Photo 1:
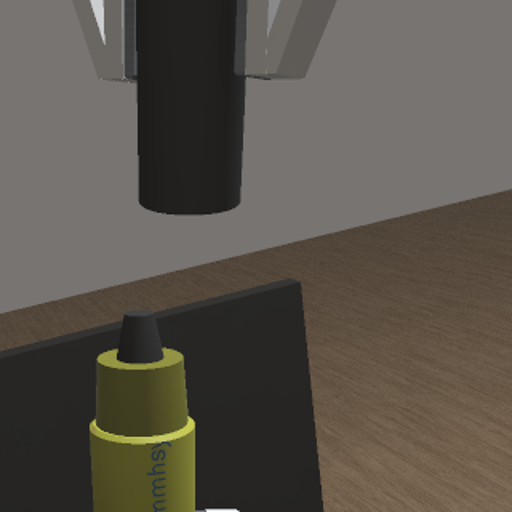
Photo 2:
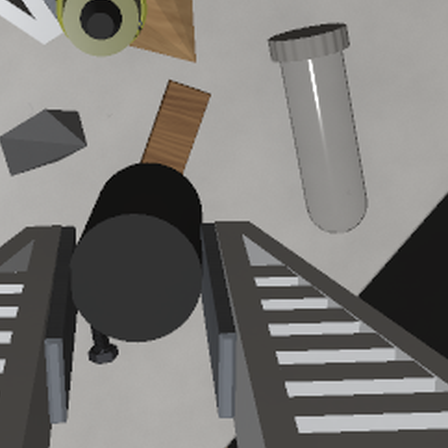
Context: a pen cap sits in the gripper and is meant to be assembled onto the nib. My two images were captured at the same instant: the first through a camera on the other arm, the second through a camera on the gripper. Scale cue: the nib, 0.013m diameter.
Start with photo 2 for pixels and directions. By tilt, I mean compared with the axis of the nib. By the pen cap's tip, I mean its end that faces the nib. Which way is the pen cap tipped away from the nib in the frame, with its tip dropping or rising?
dropping
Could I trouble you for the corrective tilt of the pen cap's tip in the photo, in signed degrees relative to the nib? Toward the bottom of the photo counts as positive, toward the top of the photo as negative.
-6°
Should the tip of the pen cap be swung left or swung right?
It should be swung left.
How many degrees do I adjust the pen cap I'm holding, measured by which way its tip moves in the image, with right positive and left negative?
-5°
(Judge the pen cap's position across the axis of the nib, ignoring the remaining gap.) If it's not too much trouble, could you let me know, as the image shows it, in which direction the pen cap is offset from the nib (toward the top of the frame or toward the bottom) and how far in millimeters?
Toward the bottom of the frame, 25.5 mm
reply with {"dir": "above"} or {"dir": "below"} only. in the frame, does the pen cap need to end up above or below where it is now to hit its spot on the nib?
{"dir": "above"}
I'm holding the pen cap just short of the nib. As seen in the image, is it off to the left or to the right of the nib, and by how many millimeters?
To the right, 6.6 mm
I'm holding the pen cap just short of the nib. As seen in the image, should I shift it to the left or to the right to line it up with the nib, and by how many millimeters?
To the left, 6.6 mm
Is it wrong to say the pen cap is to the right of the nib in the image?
No
